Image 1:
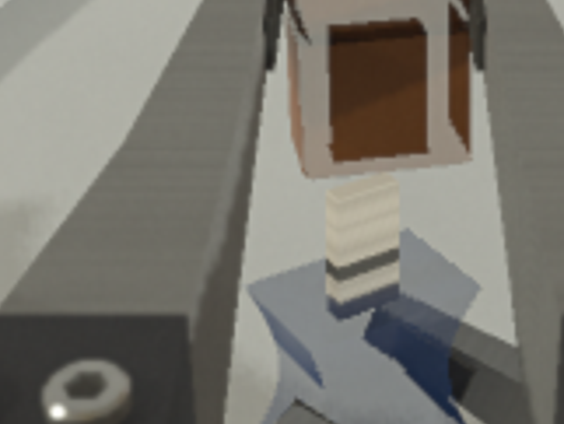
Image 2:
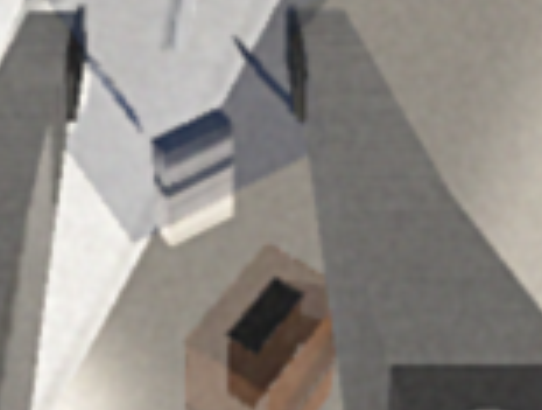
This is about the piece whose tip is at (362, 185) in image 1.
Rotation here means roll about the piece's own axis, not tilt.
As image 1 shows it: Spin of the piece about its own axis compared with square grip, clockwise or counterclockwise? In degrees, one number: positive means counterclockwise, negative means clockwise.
-31
